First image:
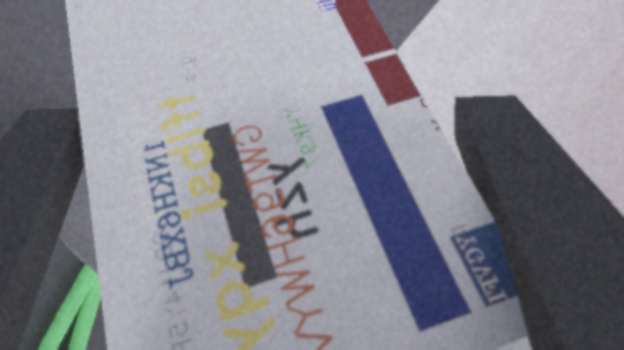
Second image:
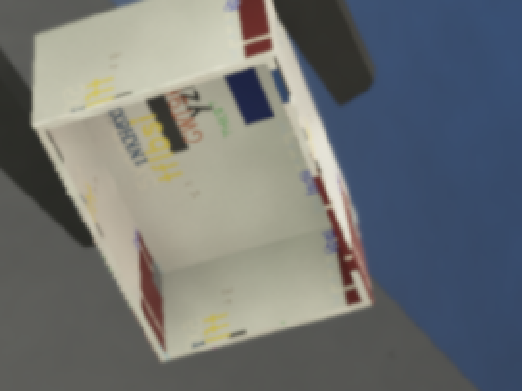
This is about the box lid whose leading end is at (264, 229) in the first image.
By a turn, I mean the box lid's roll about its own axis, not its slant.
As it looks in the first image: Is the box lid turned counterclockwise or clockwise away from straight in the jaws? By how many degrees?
counterclockwise, 17°
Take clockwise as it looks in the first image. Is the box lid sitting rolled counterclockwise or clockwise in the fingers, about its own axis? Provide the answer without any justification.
counterclockwise
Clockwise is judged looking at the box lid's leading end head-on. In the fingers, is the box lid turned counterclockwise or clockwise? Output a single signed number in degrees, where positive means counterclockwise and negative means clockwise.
-17
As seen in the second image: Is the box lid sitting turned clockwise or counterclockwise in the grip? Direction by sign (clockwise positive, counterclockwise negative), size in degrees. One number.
+17
